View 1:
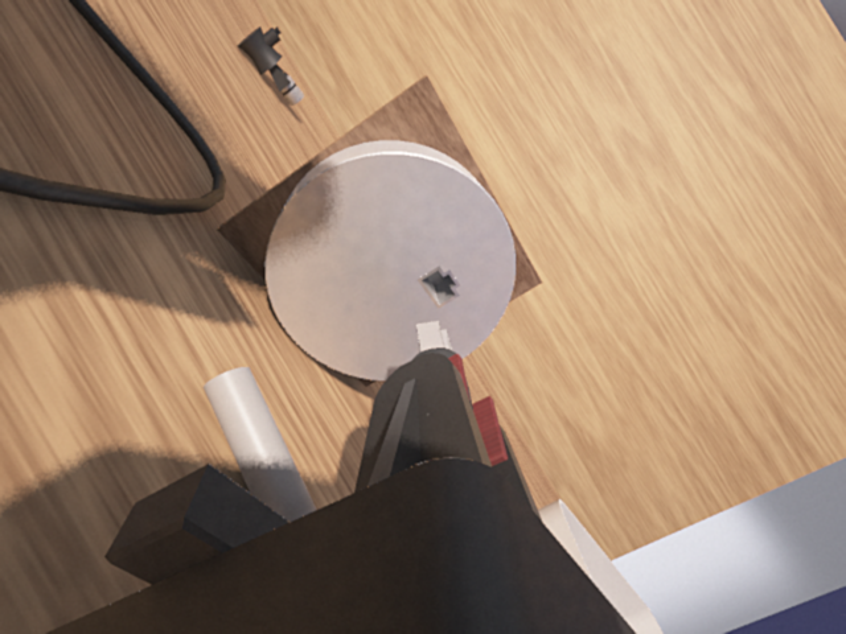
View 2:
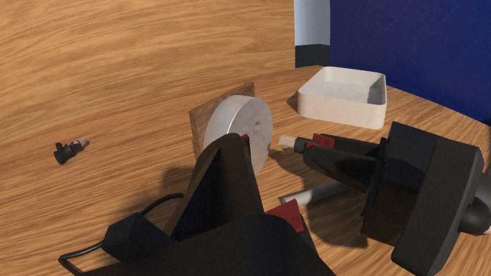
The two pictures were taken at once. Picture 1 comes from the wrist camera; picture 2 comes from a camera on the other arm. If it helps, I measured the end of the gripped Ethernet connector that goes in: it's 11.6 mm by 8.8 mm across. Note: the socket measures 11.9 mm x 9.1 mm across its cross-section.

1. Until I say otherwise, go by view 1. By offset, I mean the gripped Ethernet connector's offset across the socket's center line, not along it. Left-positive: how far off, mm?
7.2 mm
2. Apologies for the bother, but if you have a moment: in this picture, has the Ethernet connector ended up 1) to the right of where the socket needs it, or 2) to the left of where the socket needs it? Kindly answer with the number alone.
2
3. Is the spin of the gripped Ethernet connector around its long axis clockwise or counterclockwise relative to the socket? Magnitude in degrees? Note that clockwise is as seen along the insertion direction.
Clockwise, 27°
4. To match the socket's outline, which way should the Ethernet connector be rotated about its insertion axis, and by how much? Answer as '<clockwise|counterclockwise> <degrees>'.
counterclockwise 27
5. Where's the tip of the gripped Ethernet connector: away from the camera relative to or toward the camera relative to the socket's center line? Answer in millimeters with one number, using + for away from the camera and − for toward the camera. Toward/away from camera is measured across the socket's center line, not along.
2.7
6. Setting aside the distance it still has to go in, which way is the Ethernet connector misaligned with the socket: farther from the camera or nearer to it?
Farther
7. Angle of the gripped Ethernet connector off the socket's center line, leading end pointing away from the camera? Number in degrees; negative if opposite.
0
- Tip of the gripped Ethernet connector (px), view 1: (429, 338)
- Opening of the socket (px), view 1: (438, 287)
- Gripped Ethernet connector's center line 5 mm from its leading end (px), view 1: (431, 347)
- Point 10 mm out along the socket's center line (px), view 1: (442, 301)
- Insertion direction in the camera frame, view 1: [-0.10, -0.50, 0.86]
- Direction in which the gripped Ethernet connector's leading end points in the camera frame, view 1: [-0.10, -0.50, 0.86]
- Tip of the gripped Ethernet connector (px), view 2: (281, 140)
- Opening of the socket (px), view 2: (257, 127)
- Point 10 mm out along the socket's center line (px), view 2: (266, 130)
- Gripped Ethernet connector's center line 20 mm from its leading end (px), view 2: (301, 145)
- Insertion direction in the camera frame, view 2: [-0.84, -0.21, 0.50]
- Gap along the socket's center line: 25.5 mm
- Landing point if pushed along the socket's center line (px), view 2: (257, 135)
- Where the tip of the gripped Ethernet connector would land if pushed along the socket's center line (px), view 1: (420, 299)
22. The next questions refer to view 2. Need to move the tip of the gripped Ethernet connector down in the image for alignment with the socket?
No
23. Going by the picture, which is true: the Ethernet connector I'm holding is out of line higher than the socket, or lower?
lower
